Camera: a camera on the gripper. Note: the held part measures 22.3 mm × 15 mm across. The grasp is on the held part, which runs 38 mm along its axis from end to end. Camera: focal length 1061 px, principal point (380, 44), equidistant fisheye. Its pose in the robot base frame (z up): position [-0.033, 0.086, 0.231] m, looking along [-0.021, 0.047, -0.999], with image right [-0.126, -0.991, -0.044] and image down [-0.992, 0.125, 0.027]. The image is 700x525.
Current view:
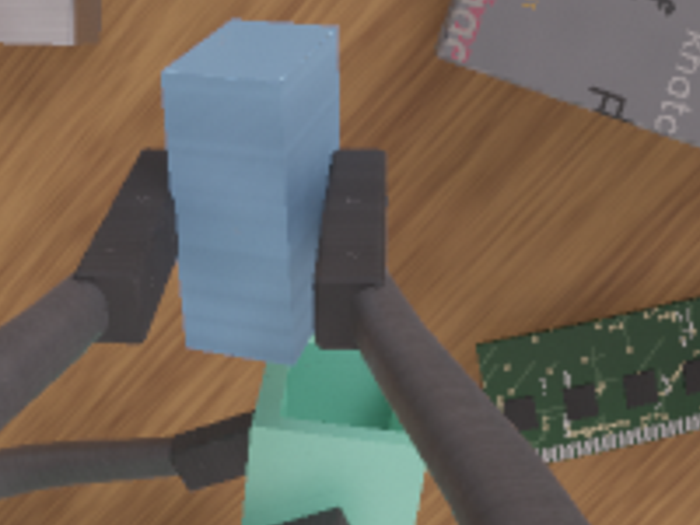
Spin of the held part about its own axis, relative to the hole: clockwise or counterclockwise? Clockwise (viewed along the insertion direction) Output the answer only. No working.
clockwise
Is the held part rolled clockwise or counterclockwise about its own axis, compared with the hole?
clockwise
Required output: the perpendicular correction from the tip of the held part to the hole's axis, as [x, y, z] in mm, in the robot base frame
[-1.8, -11.4, -8.5]
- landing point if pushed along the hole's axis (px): (259, 398)
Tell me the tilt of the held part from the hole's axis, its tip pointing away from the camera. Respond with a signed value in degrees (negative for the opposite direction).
8
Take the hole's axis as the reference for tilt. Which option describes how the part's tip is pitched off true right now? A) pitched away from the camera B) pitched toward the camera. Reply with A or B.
A
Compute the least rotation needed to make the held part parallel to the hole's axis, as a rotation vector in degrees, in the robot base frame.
[3, 8, -7]
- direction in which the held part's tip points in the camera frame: [0.01, 0.95, 0.30]
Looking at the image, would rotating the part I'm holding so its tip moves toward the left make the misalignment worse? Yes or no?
No
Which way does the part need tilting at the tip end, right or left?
Left
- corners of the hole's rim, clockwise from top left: (293, 340), (401, 354), (403, 432), (279, 416)
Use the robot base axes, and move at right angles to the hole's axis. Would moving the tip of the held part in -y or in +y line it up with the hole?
-y
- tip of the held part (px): (268, 314)
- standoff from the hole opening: 13.6 mm
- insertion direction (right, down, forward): [-0.13, 0.98, 0.17]
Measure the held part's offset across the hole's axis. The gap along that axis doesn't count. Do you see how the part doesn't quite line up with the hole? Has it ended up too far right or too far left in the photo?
It's ended up too far left.
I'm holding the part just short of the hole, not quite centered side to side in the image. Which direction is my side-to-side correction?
Rightward.
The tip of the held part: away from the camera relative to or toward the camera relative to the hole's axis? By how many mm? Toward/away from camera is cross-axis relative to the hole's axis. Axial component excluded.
7.8 mm toward
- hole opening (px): (344, 383)
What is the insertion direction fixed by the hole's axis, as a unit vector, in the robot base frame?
[-0.95, 0.26, -0.14]
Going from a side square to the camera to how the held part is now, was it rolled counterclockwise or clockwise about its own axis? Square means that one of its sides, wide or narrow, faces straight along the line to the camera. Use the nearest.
clockwise
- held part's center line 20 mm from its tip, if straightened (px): (283, 177)
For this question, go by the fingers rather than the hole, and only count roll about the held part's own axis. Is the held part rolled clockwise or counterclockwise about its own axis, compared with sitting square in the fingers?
clockwise
